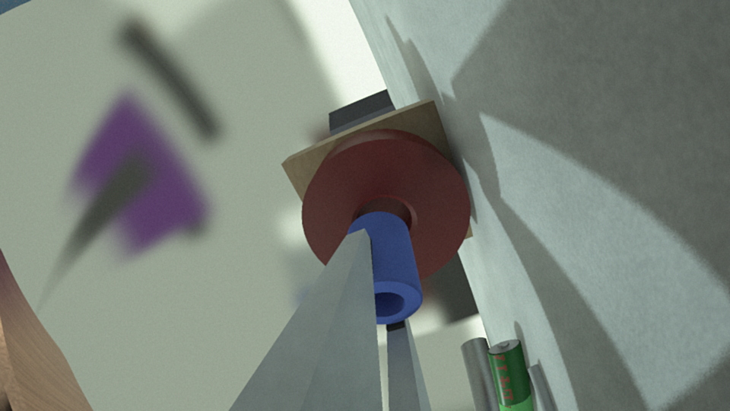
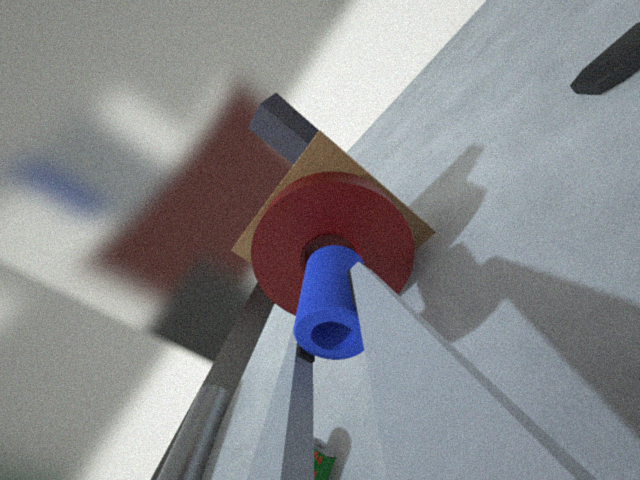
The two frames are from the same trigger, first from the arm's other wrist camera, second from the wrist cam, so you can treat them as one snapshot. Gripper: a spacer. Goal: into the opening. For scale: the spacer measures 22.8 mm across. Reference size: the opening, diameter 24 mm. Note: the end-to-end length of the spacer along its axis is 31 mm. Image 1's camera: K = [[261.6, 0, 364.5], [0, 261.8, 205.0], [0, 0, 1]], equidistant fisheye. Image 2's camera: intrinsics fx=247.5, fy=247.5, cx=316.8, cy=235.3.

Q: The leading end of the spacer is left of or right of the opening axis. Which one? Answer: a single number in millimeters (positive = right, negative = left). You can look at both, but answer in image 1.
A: -2.8
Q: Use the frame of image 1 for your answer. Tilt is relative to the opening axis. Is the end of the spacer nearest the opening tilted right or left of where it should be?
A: left
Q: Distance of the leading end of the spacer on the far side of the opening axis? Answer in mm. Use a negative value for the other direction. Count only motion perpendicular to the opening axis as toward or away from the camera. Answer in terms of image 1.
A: -3.2
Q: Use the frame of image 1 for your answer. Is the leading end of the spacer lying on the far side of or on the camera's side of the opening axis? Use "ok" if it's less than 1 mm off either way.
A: Camera's side
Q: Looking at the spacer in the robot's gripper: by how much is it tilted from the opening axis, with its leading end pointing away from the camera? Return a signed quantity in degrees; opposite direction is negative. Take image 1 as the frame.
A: -6
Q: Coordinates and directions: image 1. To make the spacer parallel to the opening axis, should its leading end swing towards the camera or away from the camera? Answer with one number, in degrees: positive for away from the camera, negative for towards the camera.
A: 6
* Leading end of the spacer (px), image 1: (378,237)
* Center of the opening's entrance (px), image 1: (384,224)
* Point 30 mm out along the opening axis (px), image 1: (387,272)
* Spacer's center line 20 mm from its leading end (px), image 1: (381,277)
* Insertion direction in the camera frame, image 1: [0.03, -0.46, 0.89]
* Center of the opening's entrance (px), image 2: (330,260)
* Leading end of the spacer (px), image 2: (335,270)
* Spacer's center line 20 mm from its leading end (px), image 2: (333,308)
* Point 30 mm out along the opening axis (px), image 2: (333,306)
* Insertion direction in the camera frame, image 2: [0.02, -0.43, 0.90]
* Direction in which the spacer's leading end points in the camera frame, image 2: [0.09, -0.50, 0.86]
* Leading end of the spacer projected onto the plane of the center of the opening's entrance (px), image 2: (333,252)
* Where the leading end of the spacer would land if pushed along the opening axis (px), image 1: (377,218)
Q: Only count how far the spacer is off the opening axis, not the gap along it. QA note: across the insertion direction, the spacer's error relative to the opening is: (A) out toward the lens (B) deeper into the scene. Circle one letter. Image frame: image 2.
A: A
